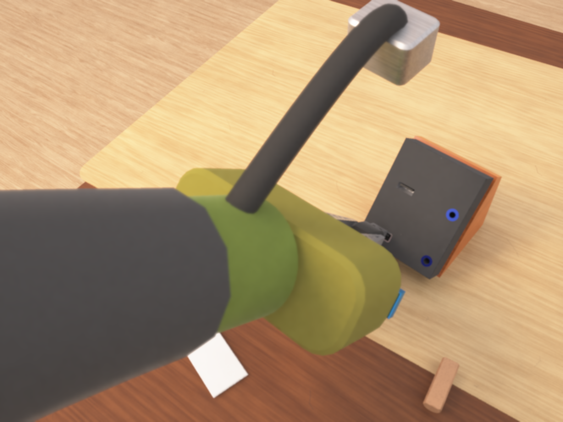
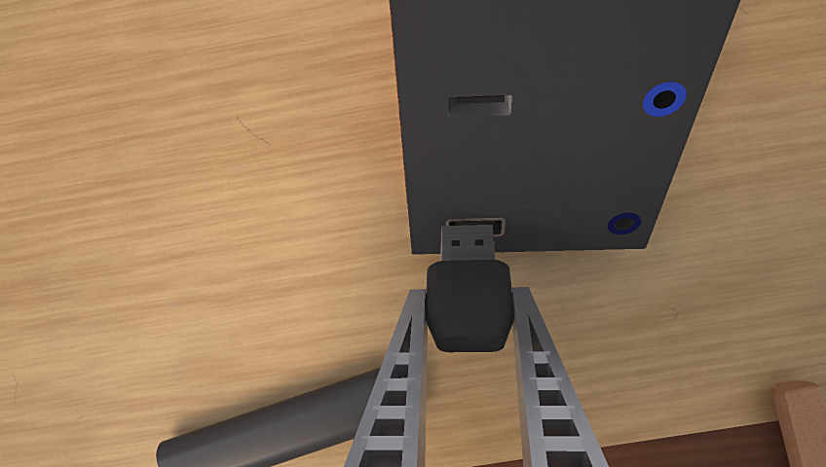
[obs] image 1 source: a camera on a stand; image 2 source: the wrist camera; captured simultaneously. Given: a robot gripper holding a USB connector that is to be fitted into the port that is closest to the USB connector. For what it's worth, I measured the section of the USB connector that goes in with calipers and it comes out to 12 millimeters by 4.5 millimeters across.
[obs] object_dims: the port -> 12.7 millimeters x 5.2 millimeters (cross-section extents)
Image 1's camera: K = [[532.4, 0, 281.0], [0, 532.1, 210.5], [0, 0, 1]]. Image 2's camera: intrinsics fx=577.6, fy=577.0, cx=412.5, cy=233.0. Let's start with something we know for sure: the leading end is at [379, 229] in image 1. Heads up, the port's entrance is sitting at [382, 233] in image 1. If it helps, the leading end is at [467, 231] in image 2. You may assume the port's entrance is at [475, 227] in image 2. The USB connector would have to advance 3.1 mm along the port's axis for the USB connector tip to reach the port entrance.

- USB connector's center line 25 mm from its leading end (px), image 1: [363, 232]
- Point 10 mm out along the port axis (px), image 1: [376, 235]
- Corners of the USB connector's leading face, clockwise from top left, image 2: [440, 225], [492, 223], [492, 236], [441, 238]
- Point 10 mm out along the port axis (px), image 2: [477, 260]
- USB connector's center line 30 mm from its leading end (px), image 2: [470, 341]
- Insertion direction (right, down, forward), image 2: [0.01, -0.75, 0.67]
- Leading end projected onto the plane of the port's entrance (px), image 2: [466, 221]
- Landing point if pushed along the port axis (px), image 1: [381, 229]
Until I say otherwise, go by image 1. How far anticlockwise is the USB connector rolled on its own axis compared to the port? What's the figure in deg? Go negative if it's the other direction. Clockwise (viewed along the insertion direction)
+2
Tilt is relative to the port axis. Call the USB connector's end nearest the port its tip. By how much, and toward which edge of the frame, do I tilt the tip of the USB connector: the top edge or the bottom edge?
2° toward the top edge
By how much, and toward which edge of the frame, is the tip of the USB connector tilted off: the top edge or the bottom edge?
2° toward the bottom edge
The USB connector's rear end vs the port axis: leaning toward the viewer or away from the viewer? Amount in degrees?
Away, 1°
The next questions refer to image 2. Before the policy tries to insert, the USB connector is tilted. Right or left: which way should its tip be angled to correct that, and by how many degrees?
Left, 2 degrees
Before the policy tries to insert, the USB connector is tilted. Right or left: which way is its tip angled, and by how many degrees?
Right, 2 degrees
